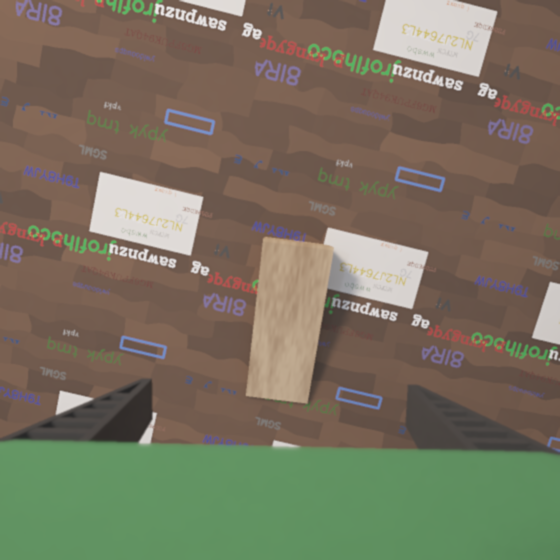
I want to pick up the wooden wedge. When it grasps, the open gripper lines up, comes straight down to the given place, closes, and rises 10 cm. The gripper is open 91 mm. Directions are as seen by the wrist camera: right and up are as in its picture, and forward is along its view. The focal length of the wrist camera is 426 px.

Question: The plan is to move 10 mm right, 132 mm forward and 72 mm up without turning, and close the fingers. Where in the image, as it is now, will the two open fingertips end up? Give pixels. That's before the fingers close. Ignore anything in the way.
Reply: (226, 236) and (362, 239)

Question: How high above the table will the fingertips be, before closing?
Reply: 10 mm

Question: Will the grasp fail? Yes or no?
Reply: No
